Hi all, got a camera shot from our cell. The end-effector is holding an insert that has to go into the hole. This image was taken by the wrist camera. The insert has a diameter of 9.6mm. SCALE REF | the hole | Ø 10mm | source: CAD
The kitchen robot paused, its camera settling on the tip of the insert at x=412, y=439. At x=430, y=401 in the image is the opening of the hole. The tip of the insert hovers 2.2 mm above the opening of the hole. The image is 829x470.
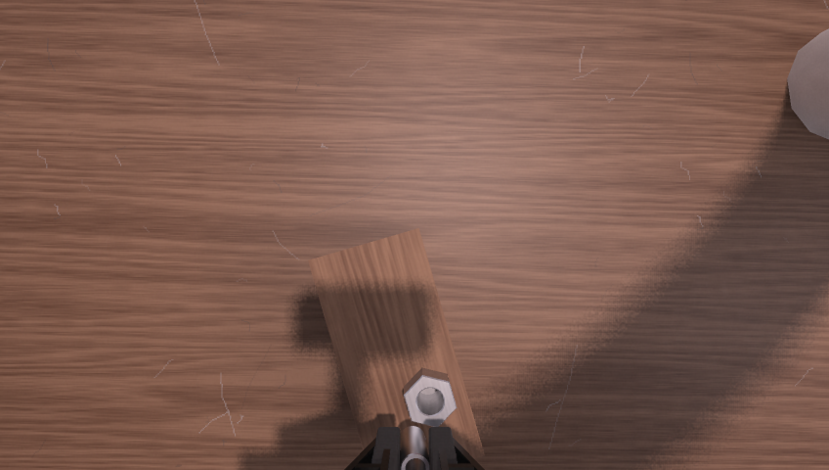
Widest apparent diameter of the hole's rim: 27 px
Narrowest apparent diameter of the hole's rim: 27 px
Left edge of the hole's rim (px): x=416, y=402
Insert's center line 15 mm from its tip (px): x=414, y=459
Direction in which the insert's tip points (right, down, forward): [-0.06, 0.02, 1.00]
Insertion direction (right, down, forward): [-0.01, 0.00, 1.00]
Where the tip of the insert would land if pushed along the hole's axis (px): x=412, y=436
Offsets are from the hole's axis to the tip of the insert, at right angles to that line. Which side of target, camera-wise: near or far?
Far.
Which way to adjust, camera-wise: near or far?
Near.
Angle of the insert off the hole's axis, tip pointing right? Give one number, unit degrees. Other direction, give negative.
-3
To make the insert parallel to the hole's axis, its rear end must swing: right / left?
Left
